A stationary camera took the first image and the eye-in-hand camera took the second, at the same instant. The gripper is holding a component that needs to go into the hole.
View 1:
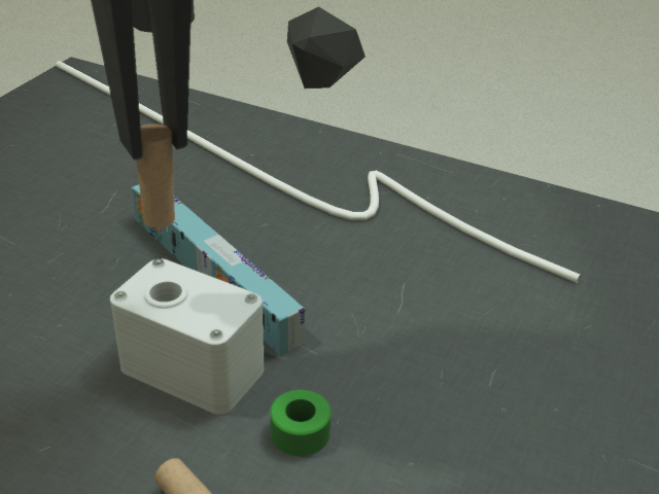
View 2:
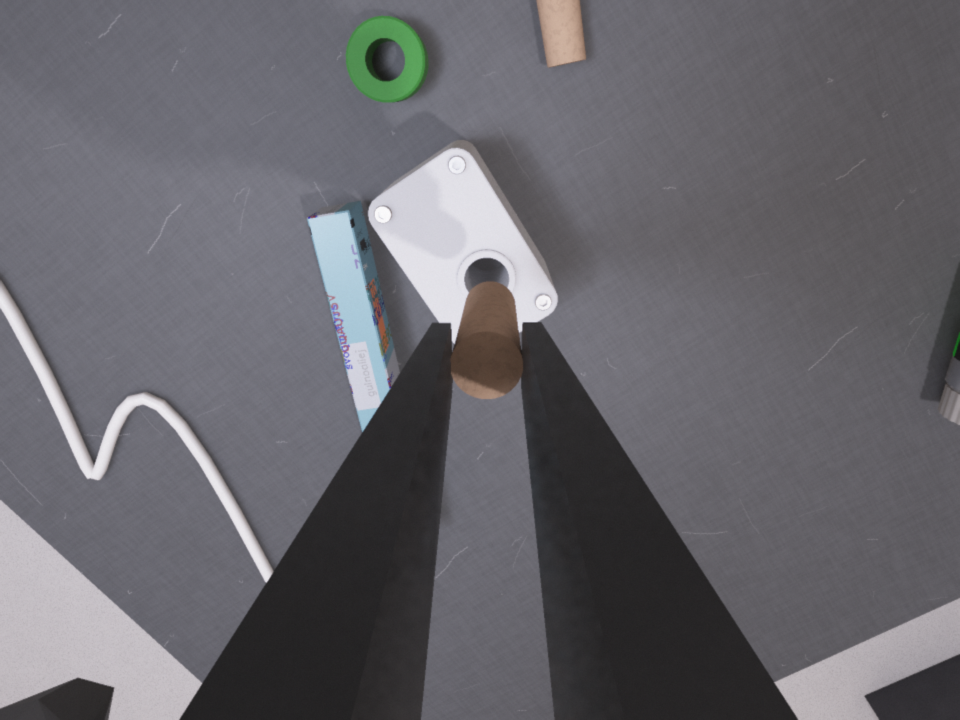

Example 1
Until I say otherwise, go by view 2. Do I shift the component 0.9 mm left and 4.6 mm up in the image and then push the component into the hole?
No. That move goes the wrong way. Move the component 0.9 mm left and 4.6 mm down in the image. Then guide it straight in.
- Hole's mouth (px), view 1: [165, 291]
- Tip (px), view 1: [159, 219]
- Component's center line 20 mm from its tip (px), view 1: [156, 180]
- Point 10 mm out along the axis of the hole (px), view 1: [164, 275]
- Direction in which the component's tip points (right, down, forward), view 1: [-0.05, 0.81, 0.59]
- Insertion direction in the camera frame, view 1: [-0.03, 0.80, 0.60]
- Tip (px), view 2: [490, 306]
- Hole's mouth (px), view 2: [486, 279]
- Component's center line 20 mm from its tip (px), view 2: [488, 330]
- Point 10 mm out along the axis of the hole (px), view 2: [486, 287]
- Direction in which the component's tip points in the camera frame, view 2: [0.04, -0.36, 0.93]
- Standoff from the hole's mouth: 44.7 mm
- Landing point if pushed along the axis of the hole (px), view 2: [489, 266]
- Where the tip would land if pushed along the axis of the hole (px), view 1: [167, 297]
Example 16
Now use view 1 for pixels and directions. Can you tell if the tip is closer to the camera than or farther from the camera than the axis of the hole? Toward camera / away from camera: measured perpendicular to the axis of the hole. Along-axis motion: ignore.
Closer
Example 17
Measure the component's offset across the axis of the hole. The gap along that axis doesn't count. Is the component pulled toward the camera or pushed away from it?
pulled
